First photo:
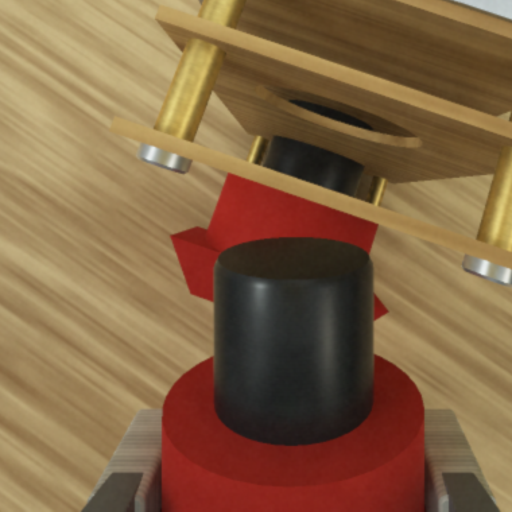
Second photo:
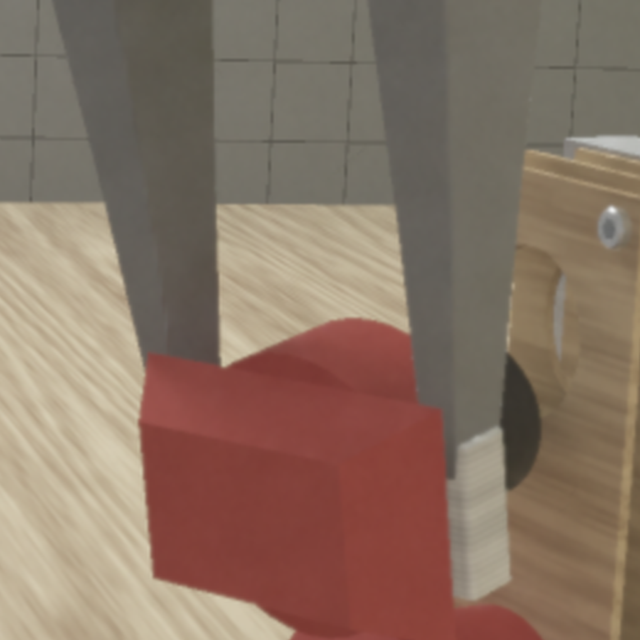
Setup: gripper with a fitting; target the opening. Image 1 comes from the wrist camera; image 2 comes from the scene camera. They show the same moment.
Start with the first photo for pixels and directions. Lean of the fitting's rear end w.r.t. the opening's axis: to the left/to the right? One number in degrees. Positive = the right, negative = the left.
+18

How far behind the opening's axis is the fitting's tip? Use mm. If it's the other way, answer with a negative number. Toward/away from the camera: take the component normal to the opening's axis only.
+13

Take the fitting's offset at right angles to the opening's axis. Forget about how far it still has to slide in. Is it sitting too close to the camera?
No

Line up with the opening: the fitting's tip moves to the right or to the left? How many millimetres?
0 mm

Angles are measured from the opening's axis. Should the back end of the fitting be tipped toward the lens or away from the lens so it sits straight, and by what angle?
Toward the lens, 10°

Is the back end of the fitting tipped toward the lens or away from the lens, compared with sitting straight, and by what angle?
Away from the lens, 10°
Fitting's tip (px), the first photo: (294, 255)
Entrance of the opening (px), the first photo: (309, 199)
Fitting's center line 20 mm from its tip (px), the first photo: (294, 366)
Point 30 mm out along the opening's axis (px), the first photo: (245, 391)
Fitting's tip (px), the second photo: (474, 411)
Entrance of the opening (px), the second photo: (527, 331)
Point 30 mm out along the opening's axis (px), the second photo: (374, 342)
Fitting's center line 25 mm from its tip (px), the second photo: (379, 457)
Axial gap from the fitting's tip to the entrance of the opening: 10 mm
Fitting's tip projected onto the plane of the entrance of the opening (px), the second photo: (525, 407)
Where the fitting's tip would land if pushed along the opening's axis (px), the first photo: (312, 200)

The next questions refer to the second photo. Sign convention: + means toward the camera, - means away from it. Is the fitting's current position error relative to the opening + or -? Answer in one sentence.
The error is -.

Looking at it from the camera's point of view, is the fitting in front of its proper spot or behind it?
behind
